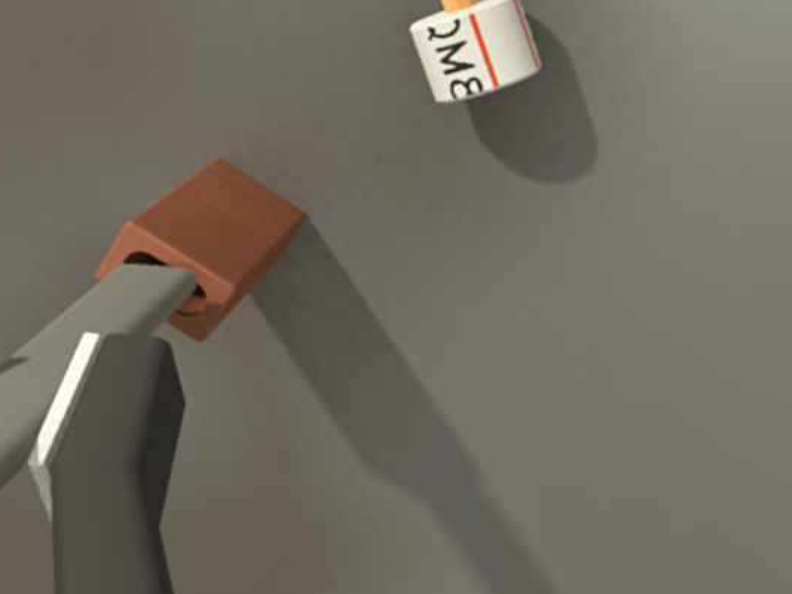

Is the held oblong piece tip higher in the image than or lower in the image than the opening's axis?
higher
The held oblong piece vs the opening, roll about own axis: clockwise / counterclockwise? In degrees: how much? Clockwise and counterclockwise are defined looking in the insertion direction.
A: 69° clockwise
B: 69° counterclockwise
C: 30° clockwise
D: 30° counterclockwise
D
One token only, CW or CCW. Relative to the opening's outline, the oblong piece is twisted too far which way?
CCW
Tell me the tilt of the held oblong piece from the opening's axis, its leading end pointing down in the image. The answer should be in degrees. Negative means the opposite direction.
0
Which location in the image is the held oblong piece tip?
x=154, y=279
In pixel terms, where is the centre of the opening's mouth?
x=164, y=284
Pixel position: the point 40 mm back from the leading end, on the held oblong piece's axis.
x=34, y=391
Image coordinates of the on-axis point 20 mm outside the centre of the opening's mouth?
x=111, y=331
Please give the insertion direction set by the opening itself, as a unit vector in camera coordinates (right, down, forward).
[-0.01, -0.31, 0.95]
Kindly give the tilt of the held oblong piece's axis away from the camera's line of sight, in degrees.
25°
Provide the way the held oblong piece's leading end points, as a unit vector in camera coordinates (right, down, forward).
[-0.02, -0.32, 0.95]
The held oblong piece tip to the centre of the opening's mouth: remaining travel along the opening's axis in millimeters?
6.2 mm
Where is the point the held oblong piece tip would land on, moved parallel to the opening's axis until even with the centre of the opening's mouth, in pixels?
x=170, y=266
